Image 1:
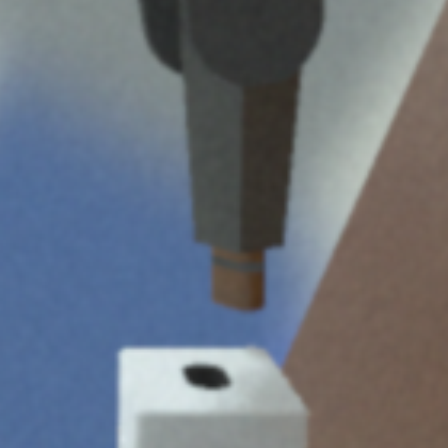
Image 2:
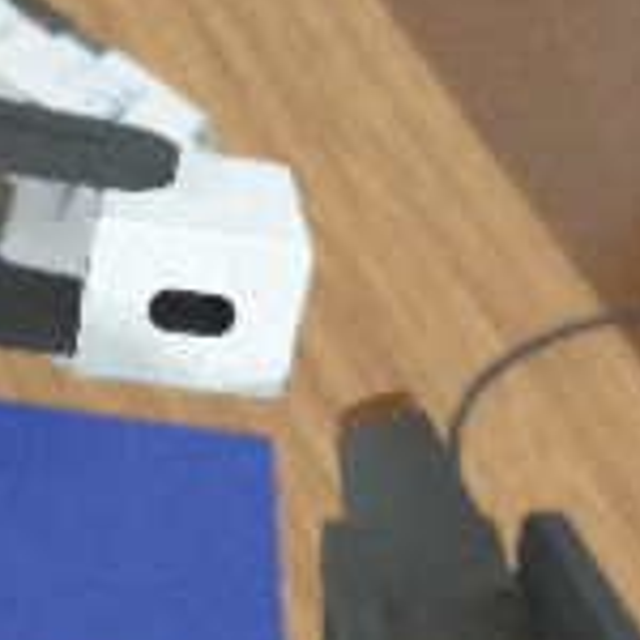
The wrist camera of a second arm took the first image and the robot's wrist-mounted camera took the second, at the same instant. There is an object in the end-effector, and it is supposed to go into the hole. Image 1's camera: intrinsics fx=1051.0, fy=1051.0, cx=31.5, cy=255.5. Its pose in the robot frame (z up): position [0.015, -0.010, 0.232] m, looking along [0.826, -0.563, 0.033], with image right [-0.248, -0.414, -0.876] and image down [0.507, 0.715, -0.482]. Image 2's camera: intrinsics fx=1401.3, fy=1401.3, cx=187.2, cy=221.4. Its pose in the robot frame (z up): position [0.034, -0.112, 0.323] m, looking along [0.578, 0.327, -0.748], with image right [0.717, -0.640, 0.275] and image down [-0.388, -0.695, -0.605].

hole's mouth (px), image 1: (206, 376)
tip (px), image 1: (237, 304)
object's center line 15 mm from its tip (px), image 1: (239, 186)
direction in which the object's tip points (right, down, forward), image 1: [0.03, 0.98, 0.21]
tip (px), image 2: (377, 413)
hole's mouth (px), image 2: (191, 313)
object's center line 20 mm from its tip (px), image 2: (413, 525)
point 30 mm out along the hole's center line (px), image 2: (201, 477)
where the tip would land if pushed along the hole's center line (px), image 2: (373, 400)
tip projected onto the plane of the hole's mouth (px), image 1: (236, 325)
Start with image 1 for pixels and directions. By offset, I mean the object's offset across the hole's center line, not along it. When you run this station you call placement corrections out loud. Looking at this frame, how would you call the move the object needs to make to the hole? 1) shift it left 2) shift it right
1
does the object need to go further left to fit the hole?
yes
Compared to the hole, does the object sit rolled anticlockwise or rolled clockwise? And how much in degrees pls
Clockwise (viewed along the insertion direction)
29° anticlockwise
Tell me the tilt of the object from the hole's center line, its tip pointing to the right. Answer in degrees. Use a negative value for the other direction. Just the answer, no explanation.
+1
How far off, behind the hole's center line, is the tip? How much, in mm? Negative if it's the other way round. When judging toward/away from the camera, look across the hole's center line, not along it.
+20.9
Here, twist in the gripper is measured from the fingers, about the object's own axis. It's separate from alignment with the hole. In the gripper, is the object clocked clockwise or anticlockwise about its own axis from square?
anticlockwise
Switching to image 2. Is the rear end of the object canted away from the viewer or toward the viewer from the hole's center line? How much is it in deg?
1° toward
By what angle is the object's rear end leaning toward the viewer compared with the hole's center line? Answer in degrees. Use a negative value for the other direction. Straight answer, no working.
+1
